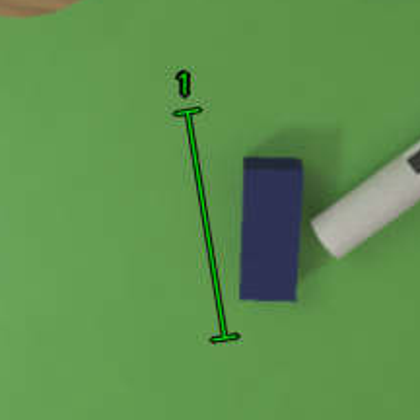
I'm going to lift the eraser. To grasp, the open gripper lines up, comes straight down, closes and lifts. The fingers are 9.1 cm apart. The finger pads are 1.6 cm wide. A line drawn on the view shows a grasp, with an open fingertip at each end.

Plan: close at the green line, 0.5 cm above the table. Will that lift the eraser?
No.
